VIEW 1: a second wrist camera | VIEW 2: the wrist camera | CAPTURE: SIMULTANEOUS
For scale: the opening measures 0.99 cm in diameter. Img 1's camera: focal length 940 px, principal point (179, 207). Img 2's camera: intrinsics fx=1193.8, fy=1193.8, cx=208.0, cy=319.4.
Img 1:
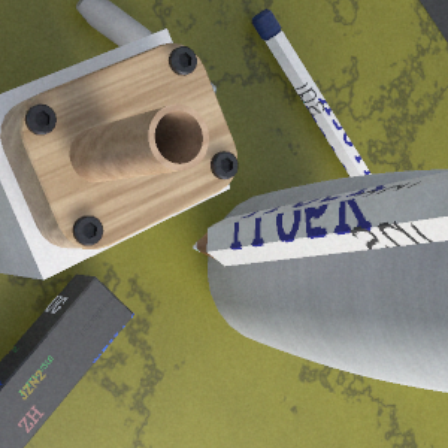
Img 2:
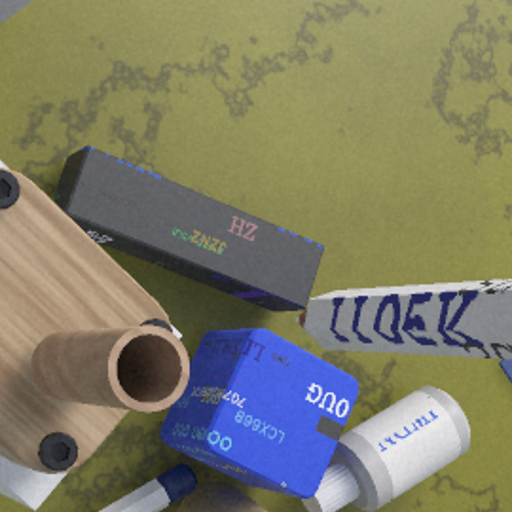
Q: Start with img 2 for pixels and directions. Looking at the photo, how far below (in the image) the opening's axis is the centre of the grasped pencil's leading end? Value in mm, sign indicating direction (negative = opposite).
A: -6.5

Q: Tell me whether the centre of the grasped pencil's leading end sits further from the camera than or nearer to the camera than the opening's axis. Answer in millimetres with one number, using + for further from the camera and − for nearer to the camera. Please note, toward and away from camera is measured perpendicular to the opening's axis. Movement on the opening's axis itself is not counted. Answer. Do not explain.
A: 19.1

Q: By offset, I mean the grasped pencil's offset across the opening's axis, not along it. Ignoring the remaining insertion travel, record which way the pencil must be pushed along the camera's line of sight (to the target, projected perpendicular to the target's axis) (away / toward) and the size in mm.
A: Toward, 19.1 mm

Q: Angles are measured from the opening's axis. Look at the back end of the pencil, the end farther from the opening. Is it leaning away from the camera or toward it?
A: Toward it

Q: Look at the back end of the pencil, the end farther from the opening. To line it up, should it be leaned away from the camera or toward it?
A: Away

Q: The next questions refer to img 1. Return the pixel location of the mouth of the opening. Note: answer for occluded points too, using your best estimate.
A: (179, 137)

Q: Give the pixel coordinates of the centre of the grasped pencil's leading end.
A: (195, 246)

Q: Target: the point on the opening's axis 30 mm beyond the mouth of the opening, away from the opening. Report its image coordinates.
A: (260, 119)

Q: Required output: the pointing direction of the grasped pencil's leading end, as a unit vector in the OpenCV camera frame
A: [-0.43, 0.11, 0.89]

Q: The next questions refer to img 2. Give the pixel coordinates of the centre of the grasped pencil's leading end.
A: (298, 319)

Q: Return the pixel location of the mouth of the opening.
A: (149, 368)

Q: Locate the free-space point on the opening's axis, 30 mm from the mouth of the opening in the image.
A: (233, 371)

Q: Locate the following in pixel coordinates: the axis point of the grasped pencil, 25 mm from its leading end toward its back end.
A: (375, 319)

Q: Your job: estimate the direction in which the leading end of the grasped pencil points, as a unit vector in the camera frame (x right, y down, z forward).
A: [-0.30, 0.00, 0.95]

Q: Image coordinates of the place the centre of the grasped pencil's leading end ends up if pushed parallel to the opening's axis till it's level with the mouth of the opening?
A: (269, 321)

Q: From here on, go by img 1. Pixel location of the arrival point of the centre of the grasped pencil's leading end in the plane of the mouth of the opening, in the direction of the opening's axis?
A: (172, 246)

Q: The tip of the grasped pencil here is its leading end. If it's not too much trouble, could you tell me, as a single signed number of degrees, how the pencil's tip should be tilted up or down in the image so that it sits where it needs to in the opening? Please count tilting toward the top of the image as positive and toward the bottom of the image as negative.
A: +5°

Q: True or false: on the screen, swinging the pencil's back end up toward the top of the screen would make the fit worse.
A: True

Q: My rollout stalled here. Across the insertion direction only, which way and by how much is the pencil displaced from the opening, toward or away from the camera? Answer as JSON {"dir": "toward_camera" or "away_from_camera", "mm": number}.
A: {"dir": "toward_camera", "mm": 3.4}
